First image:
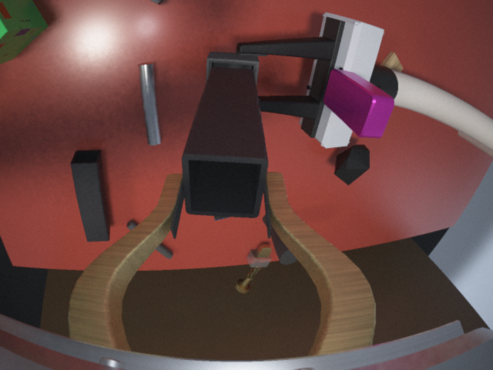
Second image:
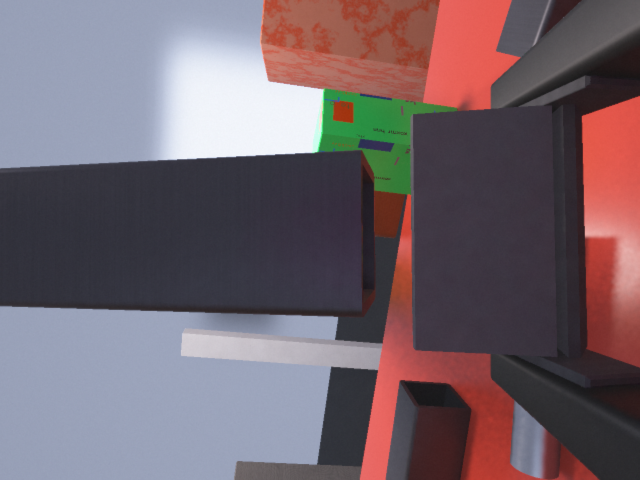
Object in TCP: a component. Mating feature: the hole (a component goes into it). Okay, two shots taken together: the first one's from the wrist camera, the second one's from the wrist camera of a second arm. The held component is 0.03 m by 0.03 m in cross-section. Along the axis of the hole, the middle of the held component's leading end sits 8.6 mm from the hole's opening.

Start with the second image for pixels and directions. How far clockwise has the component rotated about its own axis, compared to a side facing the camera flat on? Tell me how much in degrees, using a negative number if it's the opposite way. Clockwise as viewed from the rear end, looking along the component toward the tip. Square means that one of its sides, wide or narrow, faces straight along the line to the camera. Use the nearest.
-1
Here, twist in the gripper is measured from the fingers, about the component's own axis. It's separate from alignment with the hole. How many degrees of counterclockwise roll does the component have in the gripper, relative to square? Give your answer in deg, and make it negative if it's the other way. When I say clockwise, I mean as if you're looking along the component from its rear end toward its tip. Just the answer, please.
-6
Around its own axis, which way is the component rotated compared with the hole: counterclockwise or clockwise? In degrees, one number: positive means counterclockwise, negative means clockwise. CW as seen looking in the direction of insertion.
0
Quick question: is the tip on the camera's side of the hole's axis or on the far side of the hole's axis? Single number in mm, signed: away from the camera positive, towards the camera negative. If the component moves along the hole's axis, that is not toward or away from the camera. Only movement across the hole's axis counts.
-0.1
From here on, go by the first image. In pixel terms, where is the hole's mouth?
(231, 83)
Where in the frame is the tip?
(231, 87)
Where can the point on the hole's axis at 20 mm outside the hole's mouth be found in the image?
(230, 93)
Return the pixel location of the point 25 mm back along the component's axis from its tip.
(230, 100)
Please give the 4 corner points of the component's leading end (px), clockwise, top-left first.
(211, 66), (254, 69), (249, 107), (209, 105)
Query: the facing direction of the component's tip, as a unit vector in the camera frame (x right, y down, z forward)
[-0.01, -0.65, 0.76]
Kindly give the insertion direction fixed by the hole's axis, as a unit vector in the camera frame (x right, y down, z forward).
[-0.01, -0.65, 0.76]
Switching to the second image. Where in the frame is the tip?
(369, 234)
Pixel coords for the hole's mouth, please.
(411, 234)
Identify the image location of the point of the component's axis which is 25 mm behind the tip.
(255, 235)
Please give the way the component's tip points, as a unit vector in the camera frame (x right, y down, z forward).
[0.98, -0.01, -0.21]
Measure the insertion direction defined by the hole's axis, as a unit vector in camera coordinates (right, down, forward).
[0.98, -0.01, -0.21]
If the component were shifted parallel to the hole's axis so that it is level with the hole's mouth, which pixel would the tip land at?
(411, 234)
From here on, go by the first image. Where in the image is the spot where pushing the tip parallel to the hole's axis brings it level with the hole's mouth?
(231, 83)
